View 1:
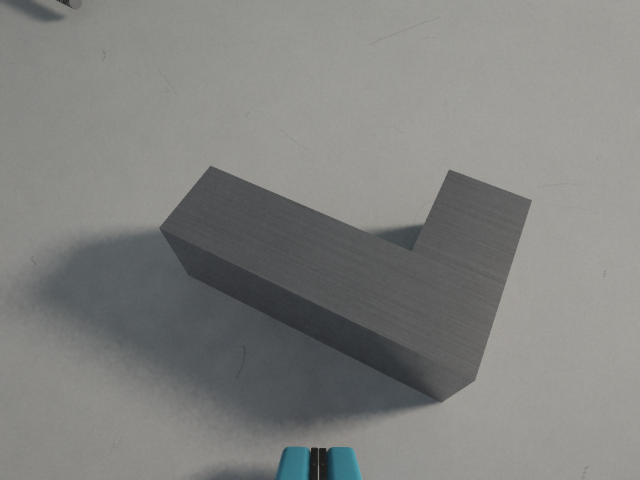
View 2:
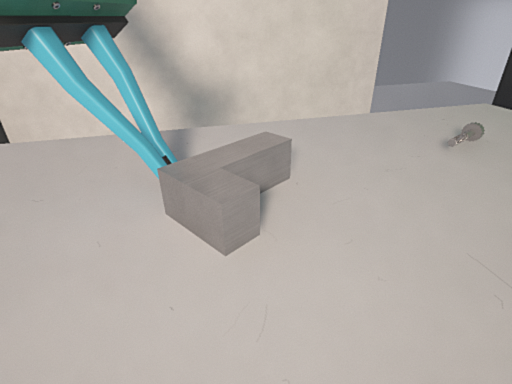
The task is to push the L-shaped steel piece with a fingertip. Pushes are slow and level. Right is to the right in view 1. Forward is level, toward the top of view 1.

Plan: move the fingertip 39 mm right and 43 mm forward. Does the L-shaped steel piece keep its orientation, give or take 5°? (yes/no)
no

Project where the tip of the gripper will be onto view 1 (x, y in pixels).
[434, 322]

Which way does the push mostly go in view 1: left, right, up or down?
up

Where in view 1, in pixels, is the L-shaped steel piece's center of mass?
[359, 273]
